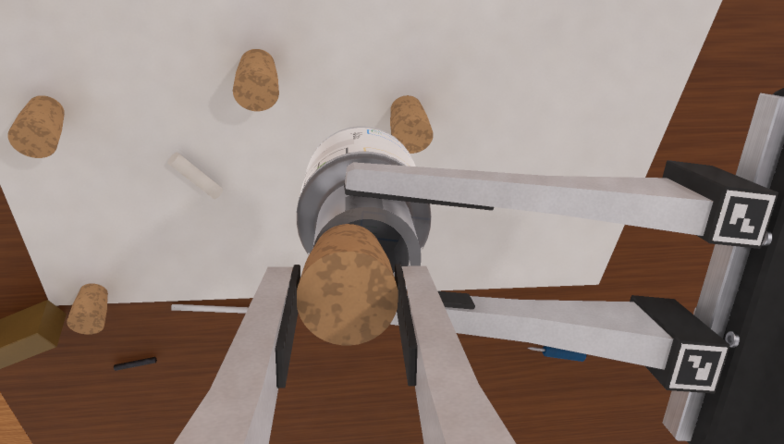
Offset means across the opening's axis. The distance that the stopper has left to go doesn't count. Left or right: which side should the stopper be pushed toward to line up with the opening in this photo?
right

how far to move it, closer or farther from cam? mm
farther, 1.8 mm
